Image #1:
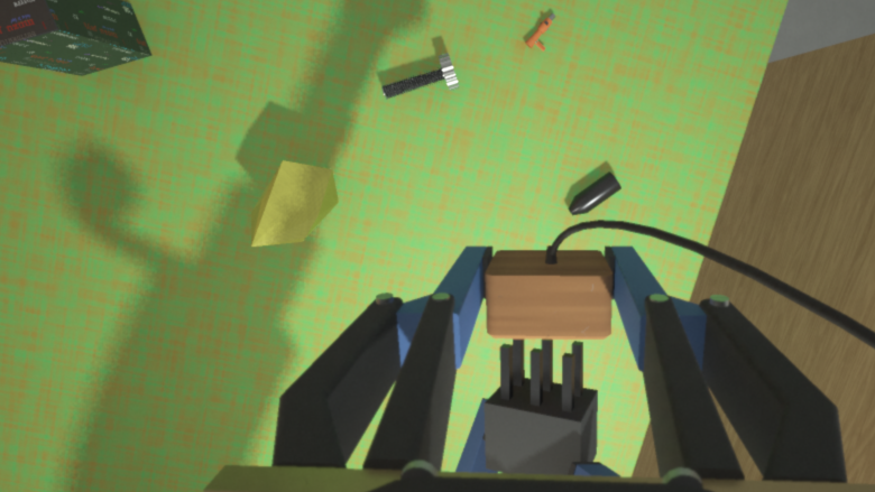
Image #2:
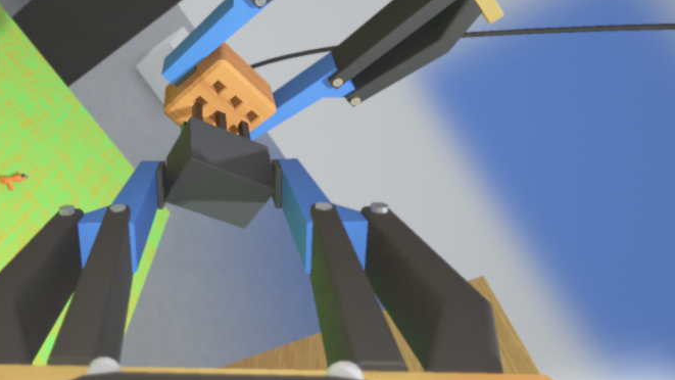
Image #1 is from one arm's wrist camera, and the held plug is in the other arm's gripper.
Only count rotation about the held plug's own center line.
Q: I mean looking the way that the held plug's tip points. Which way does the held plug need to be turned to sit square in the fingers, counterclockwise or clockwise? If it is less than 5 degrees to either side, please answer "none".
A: Counterclockwise
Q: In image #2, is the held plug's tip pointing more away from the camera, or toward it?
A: Away
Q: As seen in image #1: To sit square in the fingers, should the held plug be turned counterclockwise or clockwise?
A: Clockwise
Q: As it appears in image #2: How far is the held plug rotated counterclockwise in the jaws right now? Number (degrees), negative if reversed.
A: -28.6
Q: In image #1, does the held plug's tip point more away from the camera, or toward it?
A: Toward
